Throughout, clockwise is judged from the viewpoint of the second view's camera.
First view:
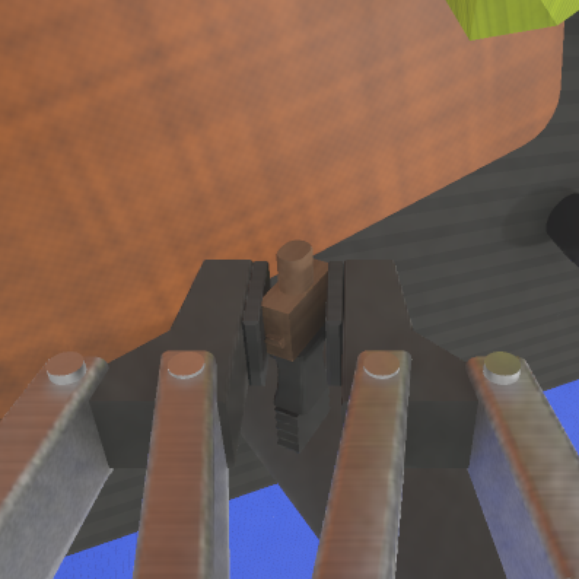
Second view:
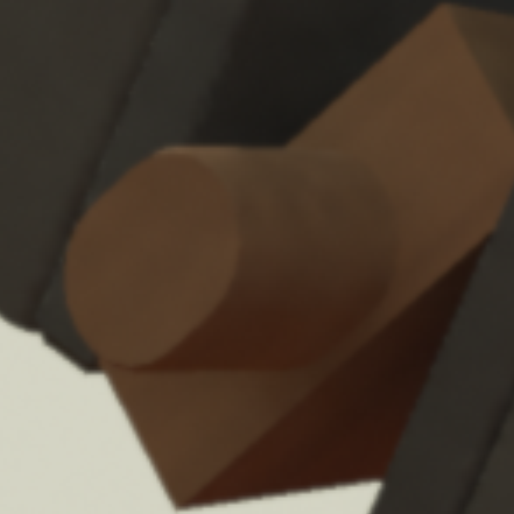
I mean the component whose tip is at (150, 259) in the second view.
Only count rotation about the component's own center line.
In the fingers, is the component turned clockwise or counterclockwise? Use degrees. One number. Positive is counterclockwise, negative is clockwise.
-26

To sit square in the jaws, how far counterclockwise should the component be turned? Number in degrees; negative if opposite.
26
